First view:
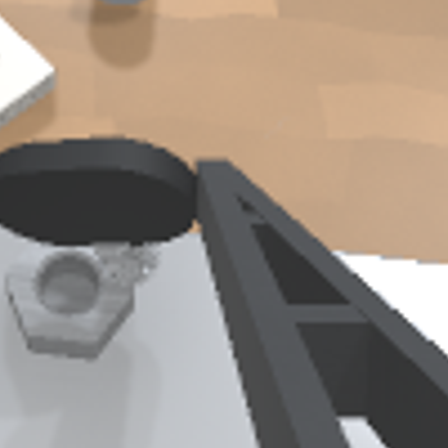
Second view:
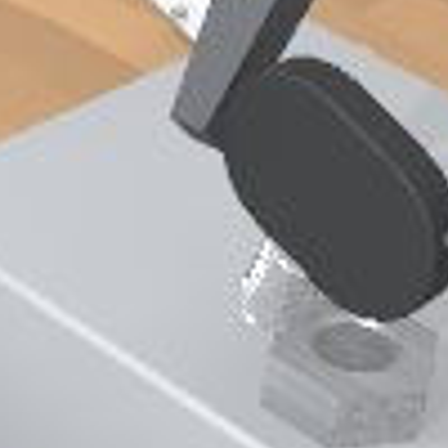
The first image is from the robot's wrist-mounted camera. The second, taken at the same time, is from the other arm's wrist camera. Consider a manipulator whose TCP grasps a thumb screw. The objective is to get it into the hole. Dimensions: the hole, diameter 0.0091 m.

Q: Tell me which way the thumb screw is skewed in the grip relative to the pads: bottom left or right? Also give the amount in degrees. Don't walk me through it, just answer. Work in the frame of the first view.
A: Right, 20°
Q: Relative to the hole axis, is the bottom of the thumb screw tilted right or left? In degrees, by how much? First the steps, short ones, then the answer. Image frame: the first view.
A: Bottom at [135, 263]
30 mm back along its center line: [64, 157]
If it were straight, that would be at [143, 168]
The difference has a component of 79.1 px left
At about 7.76 px/mm, that's 79.1 / 7.76 = 10.2 mm
Its upper end leans asin(10.2 / 30) = 20° that way, so its bottom points right
Final answer: Right, 20°
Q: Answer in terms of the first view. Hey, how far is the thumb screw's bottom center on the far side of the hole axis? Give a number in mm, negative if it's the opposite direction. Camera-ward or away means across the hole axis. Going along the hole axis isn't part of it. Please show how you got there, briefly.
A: The first view: bottom at [135, 263], hole at [69, 282]
The second view: bottom at [268, 304], hole at [354, 342]
Let g be the gap along the axis, d the offset away from the first view's camera, and s the offset to the right in the first view
s ≈ 9.8 mm
In the first view it looks 2.4 mm out along the axis: 0.37 g + 0.92 d - 0.08 s = 2.4
In the second view it looks 2.4 mm out along the axis: 0.81 g - 0.52 d + 0.28 s = 2.4
Solving: g = 1.4 mm, d = 2.9 mm
Final answer: 2.9
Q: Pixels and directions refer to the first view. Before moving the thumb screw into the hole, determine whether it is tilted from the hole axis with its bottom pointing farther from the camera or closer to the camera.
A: Closer
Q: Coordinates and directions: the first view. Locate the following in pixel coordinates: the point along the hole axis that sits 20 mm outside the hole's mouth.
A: [67, 225]
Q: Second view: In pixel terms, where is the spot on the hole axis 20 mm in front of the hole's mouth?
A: [383, 189]
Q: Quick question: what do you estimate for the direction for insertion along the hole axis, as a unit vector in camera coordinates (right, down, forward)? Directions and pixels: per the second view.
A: [-0.06, 0.79, 0.61]
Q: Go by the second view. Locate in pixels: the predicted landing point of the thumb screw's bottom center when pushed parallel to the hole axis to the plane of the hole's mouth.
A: [267, 315]
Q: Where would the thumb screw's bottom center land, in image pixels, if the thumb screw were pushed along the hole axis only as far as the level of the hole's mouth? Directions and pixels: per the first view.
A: [134, 266]
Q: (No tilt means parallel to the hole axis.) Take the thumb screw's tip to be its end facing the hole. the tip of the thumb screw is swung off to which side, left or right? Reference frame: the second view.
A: left
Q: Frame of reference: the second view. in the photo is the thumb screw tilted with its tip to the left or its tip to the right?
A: left
